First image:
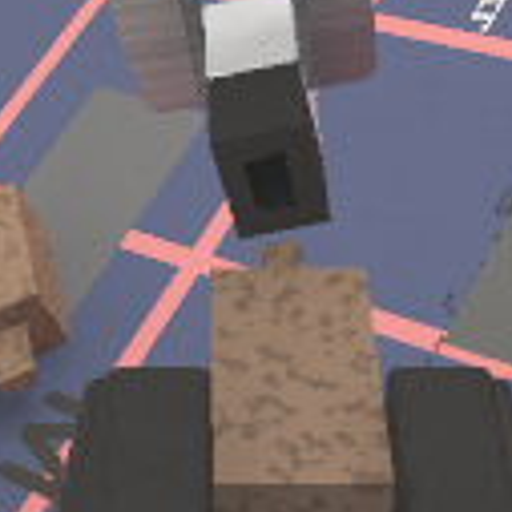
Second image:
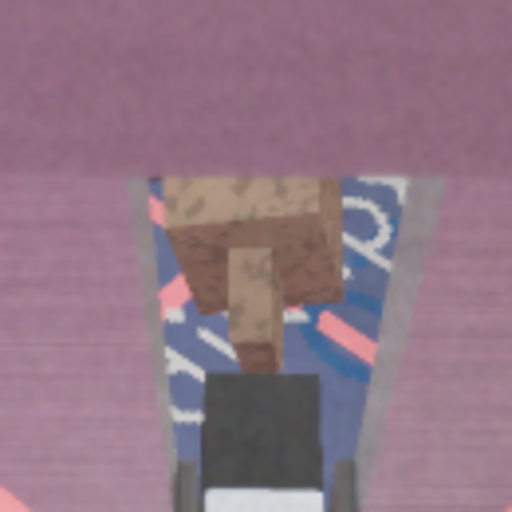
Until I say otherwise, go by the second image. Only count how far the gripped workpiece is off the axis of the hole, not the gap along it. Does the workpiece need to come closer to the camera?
Yes.
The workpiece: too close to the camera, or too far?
Too far
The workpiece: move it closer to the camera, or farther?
Closer
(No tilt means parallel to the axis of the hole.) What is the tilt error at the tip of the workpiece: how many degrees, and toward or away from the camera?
3° away from the camera
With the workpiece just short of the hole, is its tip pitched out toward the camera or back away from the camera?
Back away from the camera
